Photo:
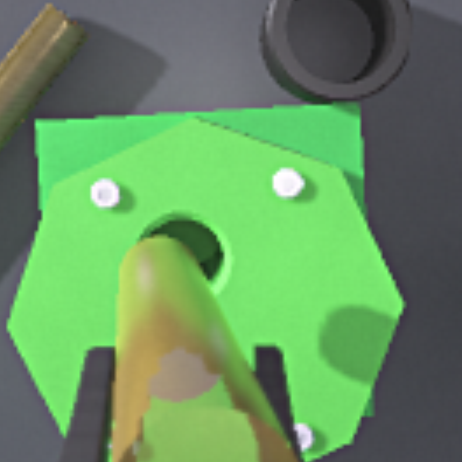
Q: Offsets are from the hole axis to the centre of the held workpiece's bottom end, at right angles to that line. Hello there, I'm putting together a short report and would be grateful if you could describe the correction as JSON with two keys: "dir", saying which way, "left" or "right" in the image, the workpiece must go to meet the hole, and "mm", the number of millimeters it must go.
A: {"dir": "right", "mm": 3}
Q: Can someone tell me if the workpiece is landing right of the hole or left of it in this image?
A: It's landing left of it.
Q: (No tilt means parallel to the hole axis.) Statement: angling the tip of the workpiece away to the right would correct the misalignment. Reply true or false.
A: true
